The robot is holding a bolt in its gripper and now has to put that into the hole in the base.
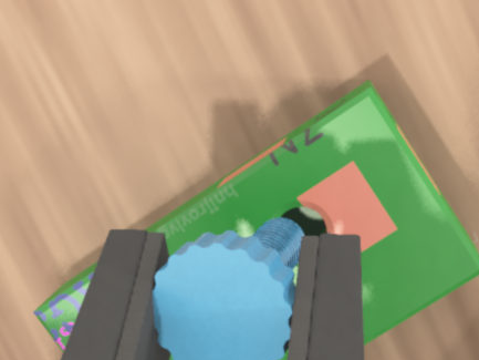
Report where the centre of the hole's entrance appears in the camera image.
(300, 234)
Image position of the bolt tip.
(281, 241)
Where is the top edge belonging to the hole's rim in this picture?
(300, 208)
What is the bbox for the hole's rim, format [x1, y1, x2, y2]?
[274, 208, 326, 259]
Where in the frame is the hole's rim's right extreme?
(326, 234)
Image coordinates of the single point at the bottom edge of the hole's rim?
(300, 259)
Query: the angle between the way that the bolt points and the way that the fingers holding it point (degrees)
29°
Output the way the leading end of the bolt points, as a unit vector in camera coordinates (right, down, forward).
[0.25, -0.35, 0.90]
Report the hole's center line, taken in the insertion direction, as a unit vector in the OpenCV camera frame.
[0.06, -0.26, 0.96]
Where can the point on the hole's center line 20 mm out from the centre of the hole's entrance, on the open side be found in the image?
(293, 261)
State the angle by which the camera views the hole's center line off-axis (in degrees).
12°
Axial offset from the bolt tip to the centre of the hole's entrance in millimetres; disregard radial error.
Hard to tell from nearly end-on: about 2 to 20 mm. A look from the side would settle it.
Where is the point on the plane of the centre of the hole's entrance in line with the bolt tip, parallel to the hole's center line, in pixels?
(287, 224)
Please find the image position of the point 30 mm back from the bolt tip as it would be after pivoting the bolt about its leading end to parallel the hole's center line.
(265, 292)
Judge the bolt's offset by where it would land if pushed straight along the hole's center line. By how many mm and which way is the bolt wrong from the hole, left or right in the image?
2.2 mm left
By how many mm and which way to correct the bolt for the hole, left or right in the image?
2.2 mm right
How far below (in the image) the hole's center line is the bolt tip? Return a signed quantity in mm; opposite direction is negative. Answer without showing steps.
-1.6
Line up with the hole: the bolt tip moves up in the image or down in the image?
Down
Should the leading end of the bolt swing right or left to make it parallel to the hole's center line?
Left
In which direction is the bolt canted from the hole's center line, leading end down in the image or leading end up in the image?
Up
